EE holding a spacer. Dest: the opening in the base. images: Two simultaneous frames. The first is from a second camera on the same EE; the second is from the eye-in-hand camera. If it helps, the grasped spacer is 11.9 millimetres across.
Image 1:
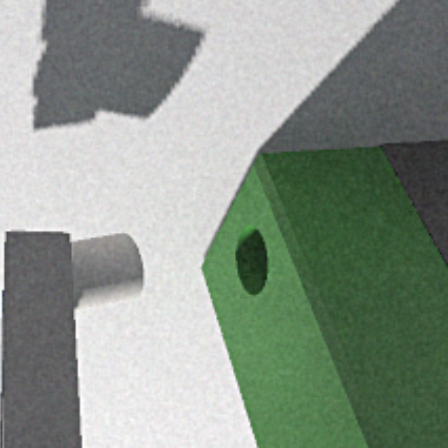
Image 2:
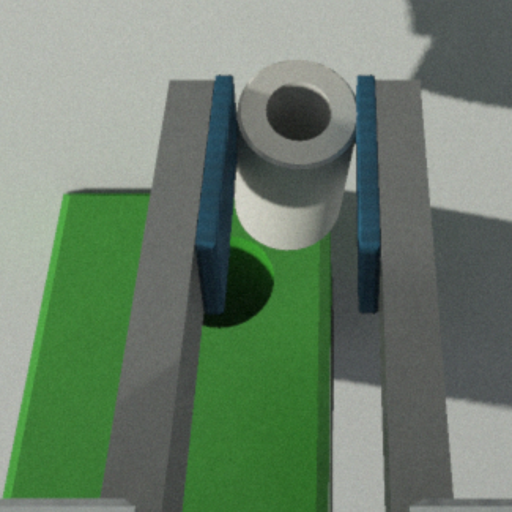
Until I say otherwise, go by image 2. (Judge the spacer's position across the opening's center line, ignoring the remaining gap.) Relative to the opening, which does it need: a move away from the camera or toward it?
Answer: away
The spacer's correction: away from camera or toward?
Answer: Away from the camera.
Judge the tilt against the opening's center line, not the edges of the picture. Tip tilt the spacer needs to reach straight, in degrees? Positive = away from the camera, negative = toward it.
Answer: -10.8°
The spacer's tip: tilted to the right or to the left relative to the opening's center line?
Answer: left
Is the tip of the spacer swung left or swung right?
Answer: It's swung left.
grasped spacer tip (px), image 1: [127, 266]
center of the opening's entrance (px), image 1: [251, 260]
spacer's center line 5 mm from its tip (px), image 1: [101, 271]
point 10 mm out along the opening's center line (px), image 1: [201, 264]
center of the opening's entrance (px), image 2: [223, 280]
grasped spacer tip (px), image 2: [288, 199]
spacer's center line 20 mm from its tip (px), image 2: [298, 117]
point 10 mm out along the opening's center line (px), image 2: [217, 241]
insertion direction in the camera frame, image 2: [0.00, 0.69, 0.73]
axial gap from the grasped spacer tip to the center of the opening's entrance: 27.7 mm
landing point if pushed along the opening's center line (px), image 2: [295, 318]
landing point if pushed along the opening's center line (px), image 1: [279, 255]
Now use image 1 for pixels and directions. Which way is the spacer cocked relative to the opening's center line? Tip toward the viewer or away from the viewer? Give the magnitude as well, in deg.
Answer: away, 9.7 degrees
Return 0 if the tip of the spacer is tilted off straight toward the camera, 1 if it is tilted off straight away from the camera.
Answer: 1
